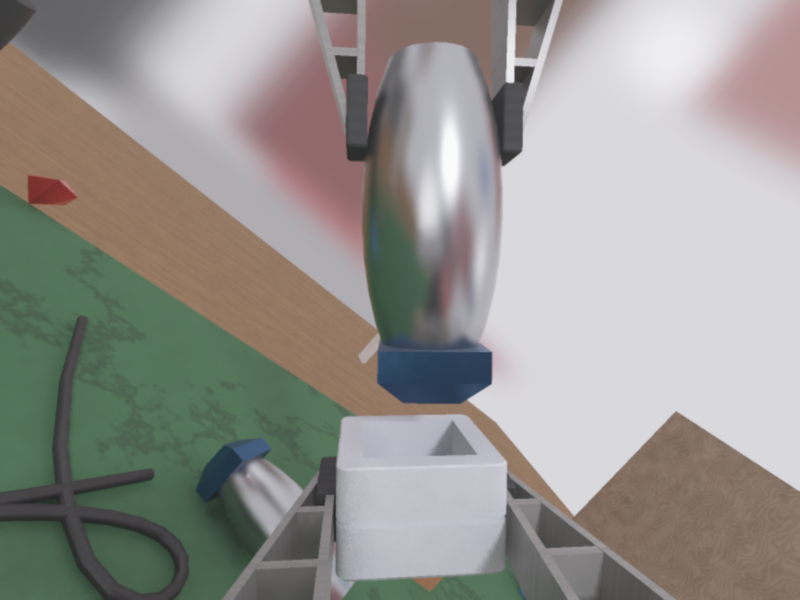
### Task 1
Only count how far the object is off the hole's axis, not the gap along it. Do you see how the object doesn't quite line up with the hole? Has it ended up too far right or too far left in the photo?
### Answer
It's ended up too far right.
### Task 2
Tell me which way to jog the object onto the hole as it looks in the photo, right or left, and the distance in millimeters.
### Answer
Left, 3.9 millimeters
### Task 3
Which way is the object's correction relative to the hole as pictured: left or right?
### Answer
Left
